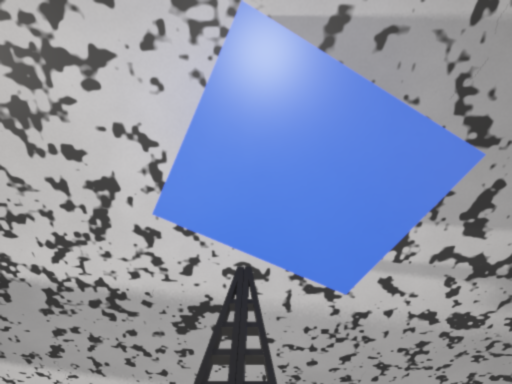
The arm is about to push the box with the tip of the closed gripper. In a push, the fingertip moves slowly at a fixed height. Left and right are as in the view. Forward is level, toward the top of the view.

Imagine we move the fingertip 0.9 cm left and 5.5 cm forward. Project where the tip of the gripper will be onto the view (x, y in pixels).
[218, 161]

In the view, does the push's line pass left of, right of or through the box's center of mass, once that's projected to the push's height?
Left of it

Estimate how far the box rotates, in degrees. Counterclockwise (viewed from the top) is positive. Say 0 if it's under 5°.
-19
